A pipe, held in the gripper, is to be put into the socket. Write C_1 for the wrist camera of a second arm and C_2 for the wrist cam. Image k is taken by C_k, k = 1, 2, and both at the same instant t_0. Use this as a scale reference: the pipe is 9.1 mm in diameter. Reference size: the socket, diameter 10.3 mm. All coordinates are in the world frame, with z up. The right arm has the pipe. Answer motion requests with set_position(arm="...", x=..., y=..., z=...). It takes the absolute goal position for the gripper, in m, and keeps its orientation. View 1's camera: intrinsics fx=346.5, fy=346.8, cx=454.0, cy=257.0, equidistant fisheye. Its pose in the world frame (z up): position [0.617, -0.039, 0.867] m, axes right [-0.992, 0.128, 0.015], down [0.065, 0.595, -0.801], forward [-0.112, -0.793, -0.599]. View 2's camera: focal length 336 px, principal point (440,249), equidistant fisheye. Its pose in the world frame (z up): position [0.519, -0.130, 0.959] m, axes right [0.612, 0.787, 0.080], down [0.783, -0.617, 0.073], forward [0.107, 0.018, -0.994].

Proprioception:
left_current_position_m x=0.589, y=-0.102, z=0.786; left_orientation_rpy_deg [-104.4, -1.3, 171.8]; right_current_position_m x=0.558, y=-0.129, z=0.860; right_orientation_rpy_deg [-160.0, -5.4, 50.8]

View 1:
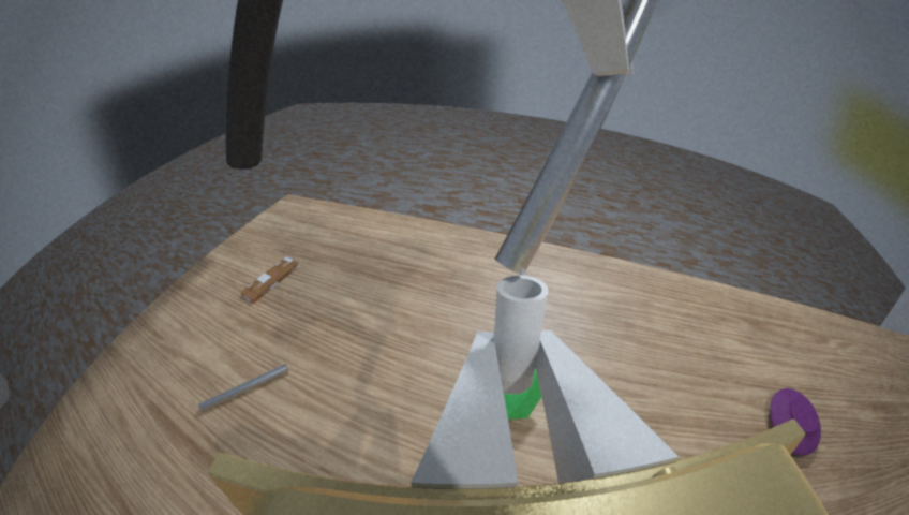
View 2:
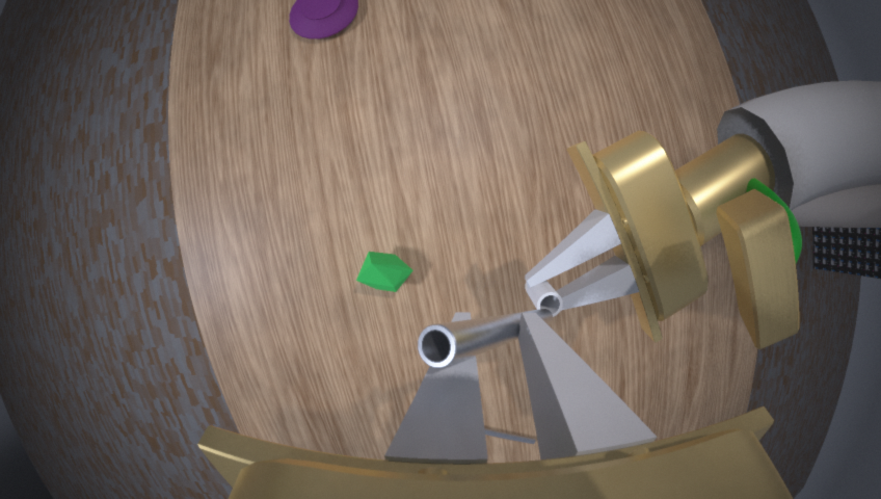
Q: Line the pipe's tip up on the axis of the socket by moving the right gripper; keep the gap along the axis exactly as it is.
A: set_position(arm="right", x=0.556, y=-0.123, z=0.861)
